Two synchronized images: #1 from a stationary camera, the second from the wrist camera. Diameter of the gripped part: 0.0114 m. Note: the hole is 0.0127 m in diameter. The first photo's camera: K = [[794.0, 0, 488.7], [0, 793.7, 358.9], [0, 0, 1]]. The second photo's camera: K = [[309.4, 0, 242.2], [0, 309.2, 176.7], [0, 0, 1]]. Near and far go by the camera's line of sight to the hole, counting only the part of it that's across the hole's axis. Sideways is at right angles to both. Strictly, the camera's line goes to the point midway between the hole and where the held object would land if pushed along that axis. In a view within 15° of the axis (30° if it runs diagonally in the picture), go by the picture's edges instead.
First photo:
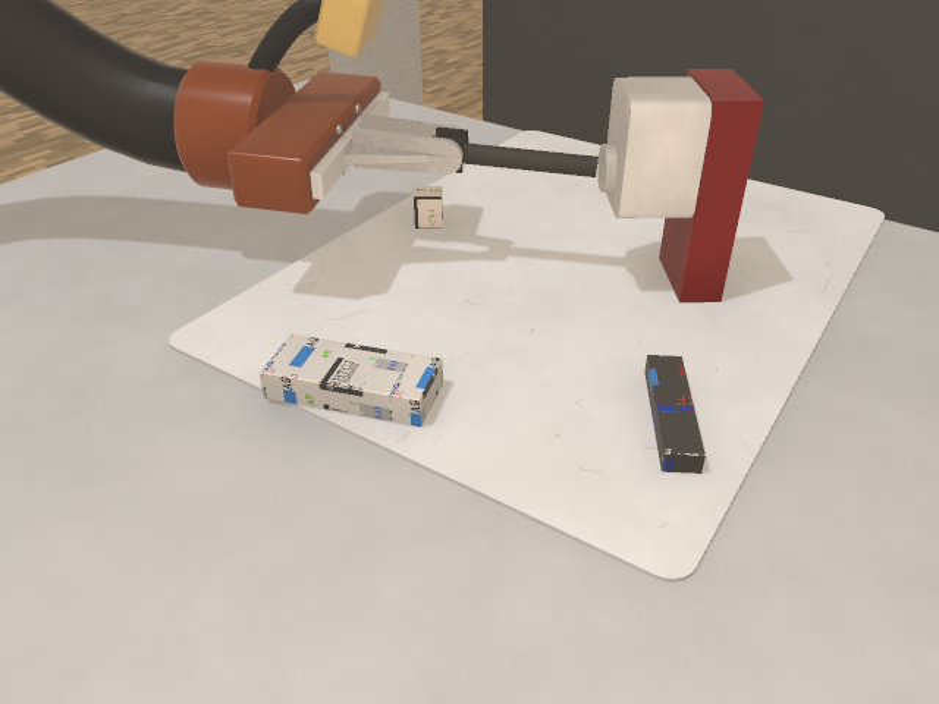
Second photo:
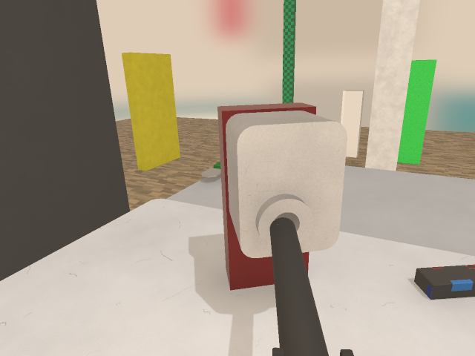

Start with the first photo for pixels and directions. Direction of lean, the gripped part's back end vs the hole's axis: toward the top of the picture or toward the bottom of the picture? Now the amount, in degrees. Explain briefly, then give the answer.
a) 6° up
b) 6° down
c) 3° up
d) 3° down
Leading end at (597, 167)
50 mm back along its center line: (507, 157)
If it were straight, that would be at (506, 167)
The difference has a component of 10.3 px toward the top of the picture
At about 1.87 px/mm, that's 10.3 / 1.87 = 5.5 mm
Its back end leans asin(5.5 / 50) = 6° that way, so its leading end points toward the bottom of the picture
Answer: a
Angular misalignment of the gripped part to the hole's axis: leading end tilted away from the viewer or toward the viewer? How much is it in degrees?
11° toward
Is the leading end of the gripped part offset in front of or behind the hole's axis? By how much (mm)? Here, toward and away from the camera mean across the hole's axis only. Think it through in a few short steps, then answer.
The first photo: leading end at (597, 167), hole at (601, 167)
The second photo: leading end at (282, 229), hole at (286, 225)
Let g be the gap along the axis, d the offset away from the first photo's camera, and s the offset downward in the first photo
s ≈ -0.4 mm
In the first photo it looks 2.7 mm out along the axis: 0.98 g + 0.18 d = 2.7
In the second photo it looks -2.3 mm across the axis (right is positive): -0.99 d - 0.14 s = -2.3
Solving: g = 2.3 mm, d = 2.4 mm
Answer: 2.4 mm behind
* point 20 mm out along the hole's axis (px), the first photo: (565, 168)
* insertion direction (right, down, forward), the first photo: [1.00, -0.02, 0.05]
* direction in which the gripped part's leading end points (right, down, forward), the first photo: [0.99, 0.13, -0.11]
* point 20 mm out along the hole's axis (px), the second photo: (301, 248)
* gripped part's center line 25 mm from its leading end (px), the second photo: (287, 260)
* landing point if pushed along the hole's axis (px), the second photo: (281, 226)
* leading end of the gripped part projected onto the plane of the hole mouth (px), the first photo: (601, 167)
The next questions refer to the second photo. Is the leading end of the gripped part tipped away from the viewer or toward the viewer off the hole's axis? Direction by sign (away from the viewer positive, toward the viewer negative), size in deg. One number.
8
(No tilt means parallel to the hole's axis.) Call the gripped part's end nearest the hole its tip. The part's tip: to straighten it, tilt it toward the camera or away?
Toward, by 8°.
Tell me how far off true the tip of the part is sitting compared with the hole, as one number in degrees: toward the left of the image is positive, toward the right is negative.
-10°
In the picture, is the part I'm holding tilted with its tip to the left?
No
